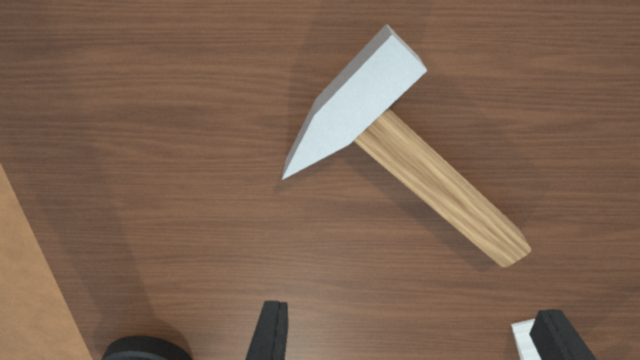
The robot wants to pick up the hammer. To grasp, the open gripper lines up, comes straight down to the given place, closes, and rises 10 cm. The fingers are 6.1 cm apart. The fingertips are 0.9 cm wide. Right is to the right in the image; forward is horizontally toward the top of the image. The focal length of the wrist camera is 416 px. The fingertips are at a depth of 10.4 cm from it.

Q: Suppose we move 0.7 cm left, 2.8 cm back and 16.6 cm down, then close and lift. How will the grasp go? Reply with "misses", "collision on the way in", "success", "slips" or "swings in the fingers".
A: collision on the way in

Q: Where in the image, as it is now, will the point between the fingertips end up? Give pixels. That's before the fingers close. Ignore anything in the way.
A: (352, 133)

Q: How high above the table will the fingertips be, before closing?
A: 1.2 cm
